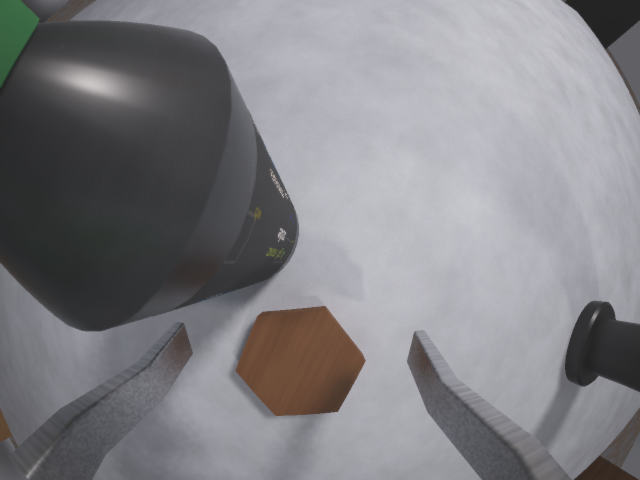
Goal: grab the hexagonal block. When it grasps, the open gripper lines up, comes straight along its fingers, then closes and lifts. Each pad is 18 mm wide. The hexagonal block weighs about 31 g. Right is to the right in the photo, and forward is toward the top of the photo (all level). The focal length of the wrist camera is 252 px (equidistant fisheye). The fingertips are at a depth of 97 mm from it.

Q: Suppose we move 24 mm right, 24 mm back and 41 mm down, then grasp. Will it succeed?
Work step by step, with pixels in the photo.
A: Open fingertips: [261, 361] and [421, 359]
Their height above the table: 8 mm
Way in: a finger hits the hexagonal block at [258, 381].
Answer: No

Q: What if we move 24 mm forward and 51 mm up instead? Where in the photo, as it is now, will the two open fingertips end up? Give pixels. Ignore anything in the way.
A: [99, 300] and [487, 316]

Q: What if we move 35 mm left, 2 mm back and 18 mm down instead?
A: [153, 325] and [328, 343]

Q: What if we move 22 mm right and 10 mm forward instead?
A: [231, 321] and [455, 319]
